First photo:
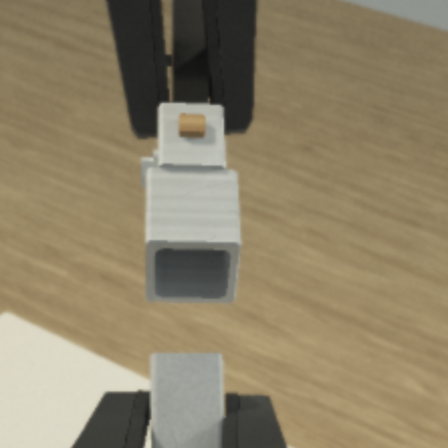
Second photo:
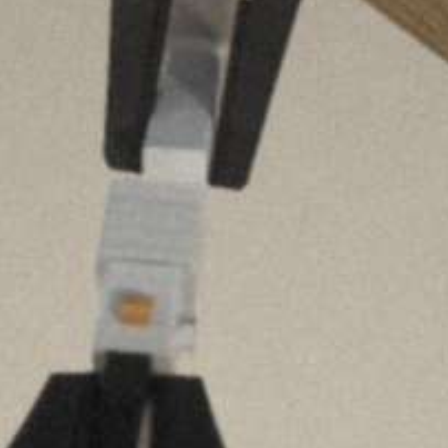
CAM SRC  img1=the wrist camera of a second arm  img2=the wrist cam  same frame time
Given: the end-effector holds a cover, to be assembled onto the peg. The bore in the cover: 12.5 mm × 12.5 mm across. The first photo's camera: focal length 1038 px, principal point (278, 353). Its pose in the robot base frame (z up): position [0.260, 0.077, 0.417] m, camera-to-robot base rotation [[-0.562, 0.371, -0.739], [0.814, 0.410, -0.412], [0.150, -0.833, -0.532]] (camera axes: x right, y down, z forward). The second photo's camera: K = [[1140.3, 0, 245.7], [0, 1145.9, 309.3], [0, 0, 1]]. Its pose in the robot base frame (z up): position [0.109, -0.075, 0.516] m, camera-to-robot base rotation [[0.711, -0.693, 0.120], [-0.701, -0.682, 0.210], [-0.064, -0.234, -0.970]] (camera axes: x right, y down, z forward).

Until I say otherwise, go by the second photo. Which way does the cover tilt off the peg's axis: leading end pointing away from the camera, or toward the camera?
toward
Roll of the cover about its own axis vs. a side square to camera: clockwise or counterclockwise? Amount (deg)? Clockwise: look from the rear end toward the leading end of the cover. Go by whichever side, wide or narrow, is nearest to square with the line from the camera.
counterclockwise, 7°
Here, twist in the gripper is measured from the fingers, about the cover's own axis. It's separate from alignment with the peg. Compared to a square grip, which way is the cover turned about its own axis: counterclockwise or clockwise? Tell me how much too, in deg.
counterclockwise, 2°
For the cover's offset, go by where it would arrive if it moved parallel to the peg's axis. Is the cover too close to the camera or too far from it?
Too close
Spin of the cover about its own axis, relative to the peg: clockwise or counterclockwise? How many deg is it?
0°
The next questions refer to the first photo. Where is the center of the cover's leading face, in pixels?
(191, 274)
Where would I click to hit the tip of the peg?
(185, 364)
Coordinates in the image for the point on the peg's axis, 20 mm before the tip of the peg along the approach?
(184, 253)
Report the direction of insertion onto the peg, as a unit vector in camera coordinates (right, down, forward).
[0.04, 0.95, -0.31]
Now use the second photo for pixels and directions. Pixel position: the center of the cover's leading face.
(159, 210)
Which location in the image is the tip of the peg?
(174, 176)
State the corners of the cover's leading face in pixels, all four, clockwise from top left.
(110, 176), (205, 184), (204, 242), (115, 234)
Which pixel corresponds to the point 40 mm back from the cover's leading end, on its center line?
(126, 420)
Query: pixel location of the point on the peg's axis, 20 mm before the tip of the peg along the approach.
(162, 239)
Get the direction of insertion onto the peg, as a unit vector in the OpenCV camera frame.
[0.05, -0.62, 0.78]
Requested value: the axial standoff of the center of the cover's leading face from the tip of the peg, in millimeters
15 mm
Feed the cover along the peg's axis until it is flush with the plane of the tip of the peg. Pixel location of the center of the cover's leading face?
(168, 164)
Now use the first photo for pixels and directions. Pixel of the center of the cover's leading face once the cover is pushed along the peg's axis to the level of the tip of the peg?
(193, 359)
